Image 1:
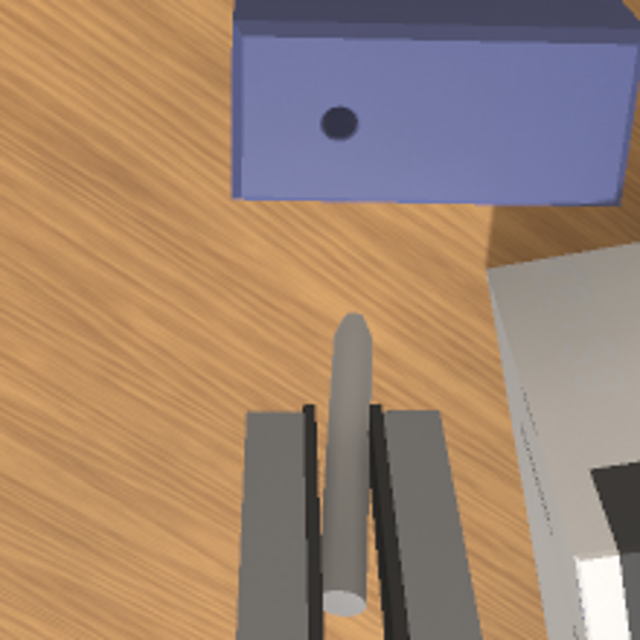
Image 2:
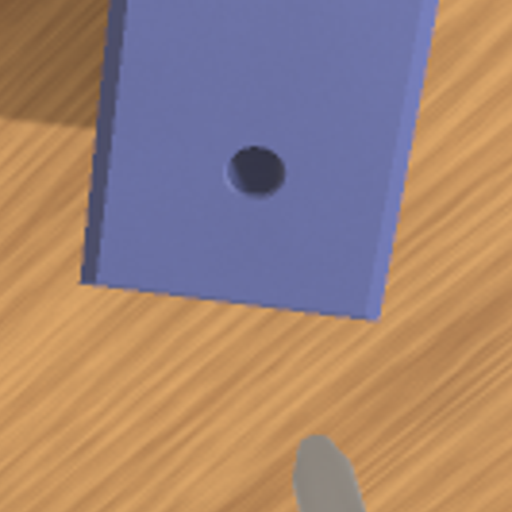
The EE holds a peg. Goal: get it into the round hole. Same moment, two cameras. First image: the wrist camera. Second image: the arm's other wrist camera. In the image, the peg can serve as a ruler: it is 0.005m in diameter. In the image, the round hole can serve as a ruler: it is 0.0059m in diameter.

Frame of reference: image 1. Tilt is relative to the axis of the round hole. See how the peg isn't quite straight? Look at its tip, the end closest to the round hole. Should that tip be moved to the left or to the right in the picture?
Left
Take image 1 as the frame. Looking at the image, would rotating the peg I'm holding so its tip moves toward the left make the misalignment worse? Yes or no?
No
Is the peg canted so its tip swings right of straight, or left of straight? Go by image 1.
Right
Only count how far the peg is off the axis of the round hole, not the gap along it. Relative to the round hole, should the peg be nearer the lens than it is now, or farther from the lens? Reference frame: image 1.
Nearer
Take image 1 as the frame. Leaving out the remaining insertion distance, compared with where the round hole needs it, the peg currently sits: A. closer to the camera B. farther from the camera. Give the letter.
B
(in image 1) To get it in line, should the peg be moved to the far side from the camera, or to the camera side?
To the camera side, 6.3 mm.
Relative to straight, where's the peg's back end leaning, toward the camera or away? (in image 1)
It's leaning away from the camera.
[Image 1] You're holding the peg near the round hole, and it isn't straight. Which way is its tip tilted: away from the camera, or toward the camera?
toward
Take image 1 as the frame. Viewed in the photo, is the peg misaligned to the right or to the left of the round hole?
Left
